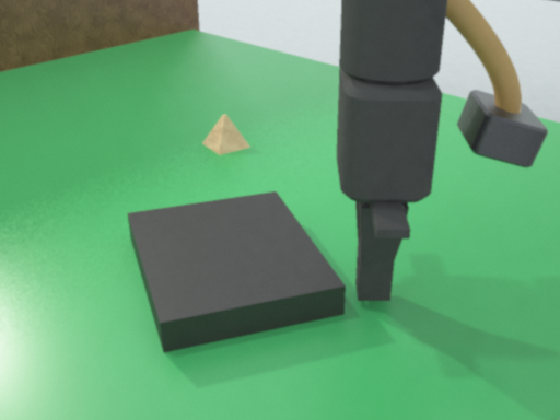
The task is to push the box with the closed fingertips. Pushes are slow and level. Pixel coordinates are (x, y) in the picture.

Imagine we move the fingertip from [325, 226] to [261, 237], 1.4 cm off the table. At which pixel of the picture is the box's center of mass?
[228, 260]

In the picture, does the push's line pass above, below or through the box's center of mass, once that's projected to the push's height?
Above it

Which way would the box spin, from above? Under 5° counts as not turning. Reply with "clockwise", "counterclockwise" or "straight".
counterclockwise
